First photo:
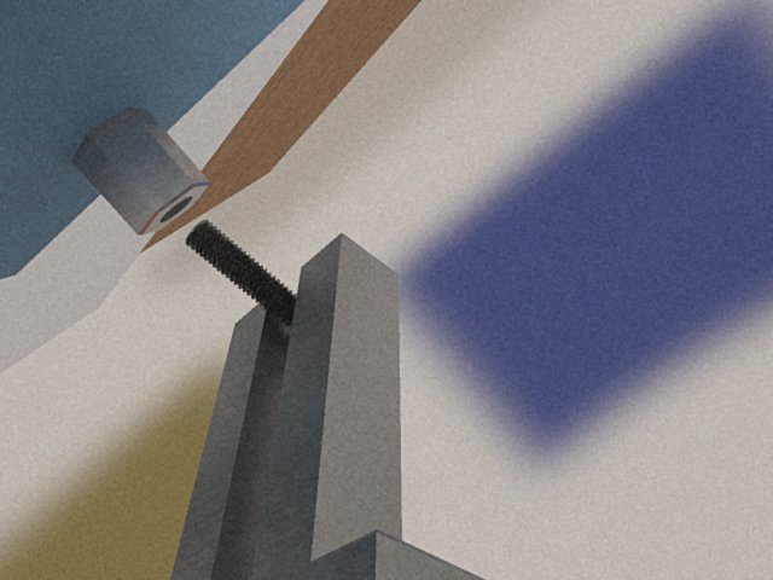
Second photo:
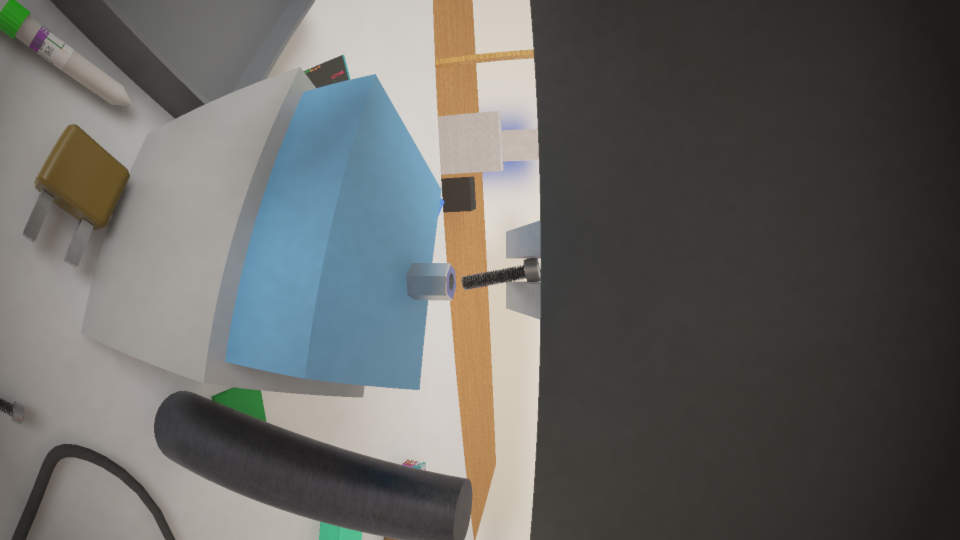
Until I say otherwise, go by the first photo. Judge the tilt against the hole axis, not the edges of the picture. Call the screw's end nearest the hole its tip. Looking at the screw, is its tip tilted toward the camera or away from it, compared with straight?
away

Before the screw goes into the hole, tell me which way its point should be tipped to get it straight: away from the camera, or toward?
Toward

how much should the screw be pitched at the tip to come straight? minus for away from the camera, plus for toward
+7°

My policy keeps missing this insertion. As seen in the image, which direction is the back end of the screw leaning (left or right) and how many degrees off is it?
Right, 9 degrees
